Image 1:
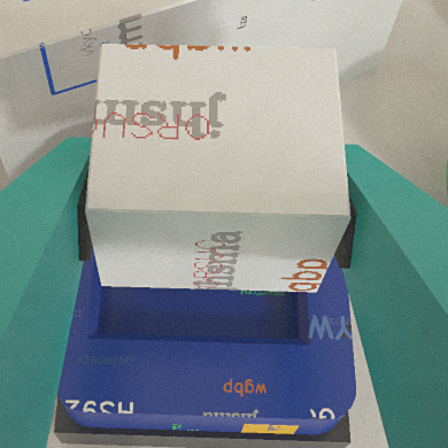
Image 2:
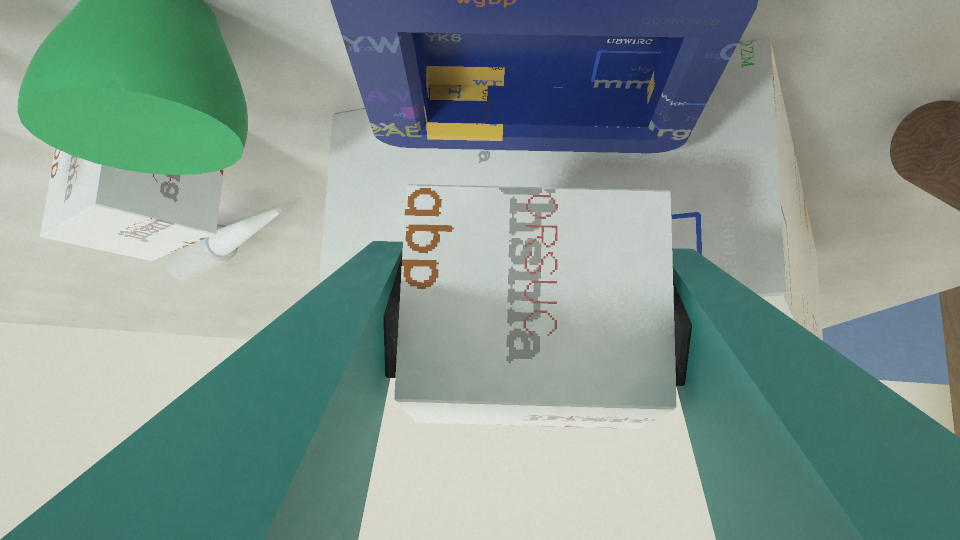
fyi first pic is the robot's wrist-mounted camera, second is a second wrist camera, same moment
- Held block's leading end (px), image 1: (209, 213)
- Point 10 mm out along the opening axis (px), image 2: (541, 141)
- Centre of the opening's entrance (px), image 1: (199, 256)
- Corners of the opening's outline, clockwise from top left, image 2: (410, 38), (686, 43), (648, 136), (427, 131)
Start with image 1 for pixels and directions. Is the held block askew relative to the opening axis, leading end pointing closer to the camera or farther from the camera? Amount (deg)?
0°
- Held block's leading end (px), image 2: (533, 219)
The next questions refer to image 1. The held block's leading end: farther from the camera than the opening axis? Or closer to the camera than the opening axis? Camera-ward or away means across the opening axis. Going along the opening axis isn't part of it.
Closer
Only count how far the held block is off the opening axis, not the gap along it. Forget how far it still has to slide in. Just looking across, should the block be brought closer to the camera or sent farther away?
farther away
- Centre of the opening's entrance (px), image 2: (542, 92)
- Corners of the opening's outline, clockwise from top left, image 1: (107, 184), (293, 188), (300, 336), (96, 330)
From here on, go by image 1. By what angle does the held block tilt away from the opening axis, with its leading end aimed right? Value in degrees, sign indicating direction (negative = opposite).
0
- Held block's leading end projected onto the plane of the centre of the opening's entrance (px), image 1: (204, 259)
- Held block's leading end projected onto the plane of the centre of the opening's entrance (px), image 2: (535, 90)
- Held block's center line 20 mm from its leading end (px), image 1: (213, 167)
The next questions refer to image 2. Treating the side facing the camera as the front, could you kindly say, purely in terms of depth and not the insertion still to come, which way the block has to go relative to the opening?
Toward the back
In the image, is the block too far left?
Yes
